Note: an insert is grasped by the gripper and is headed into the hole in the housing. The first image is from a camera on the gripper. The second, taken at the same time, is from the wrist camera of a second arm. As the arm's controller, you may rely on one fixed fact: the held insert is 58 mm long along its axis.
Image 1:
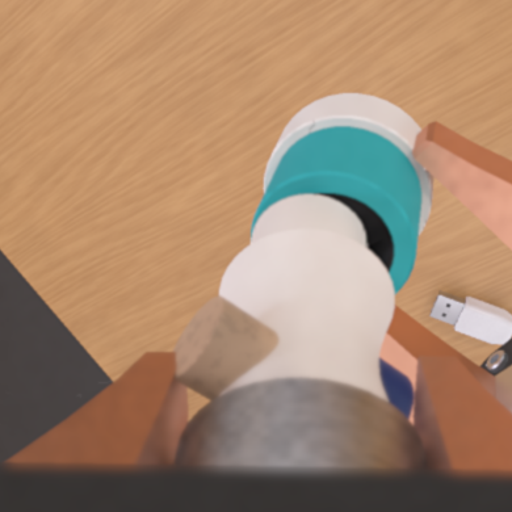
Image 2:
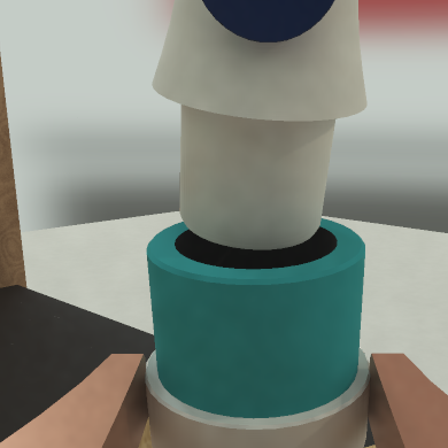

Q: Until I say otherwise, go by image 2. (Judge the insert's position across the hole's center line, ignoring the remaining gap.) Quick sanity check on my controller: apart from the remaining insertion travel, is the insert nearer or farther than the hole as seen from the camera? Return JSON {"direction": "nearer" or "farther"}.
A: {"direction": "farther"}
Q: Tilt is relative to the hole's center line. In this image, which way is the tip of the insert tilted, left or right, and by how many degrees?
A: Left, 5 degrees
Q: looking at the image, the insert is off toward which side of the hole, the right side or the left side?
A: the left side
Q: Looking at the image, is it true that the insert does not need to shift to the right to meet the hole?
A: No
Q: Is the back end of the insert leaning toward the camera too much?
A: Yes
